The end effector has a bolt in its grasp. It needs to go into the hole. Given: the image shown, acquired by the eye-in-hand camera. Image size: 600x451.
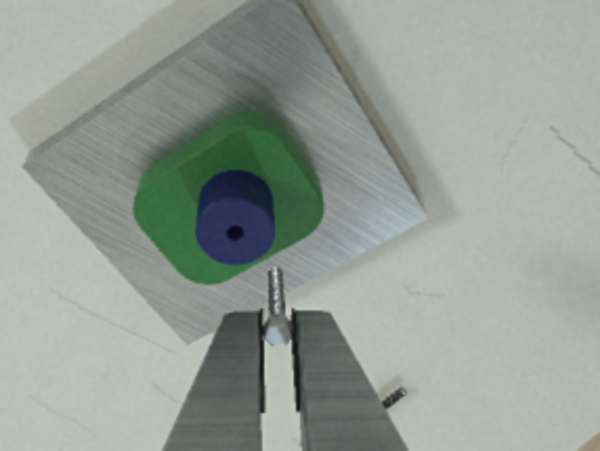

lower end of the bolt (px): (275, 272)
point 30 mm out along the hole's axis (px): (233, 320)
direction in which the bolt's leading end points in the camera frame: [0.01, -0.62, 0.79]
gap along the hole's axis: 18.7 mm
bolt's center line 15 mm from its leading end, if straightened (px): (277, 320)
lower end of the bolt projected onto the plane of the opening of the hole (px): (273, 221)
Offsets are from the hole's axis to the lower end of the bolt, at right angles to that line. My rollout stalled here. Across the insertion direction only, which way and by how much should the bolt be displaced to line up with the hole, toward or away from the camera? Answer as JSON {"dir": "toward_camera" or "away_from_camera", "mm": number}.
{"dir": "away_from_camera", "mm": 2.7}
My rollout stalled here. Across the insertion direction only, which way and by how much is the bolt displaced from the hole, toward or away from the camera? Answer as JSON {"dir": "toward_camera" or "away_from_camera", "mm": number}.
{"dir": "toward_camera", "mm": 2.7}
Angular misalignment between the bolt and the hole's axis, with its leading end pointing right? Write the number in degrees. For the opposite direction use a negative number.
0
